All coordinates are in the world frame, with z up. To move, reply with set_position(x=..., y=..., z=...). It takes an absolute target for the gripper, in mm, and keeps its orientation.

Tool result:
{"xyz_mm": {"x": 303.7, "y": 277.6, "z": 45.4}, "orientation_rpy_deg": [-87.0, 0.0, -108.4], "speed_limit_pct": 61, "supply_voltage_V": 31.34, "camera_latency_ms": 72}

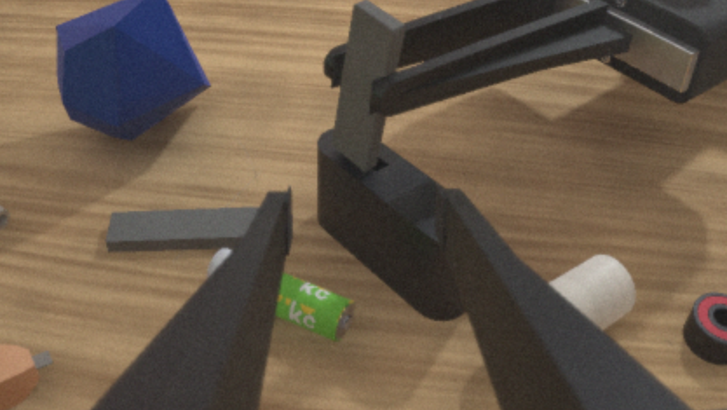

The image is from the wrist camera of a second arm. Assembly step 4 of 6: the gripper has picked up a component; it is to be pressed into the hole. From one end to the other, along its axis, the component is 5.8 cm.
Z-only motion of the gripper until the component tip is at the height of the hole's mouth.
set_position(x=303.7, y=277.6, z=43.9)
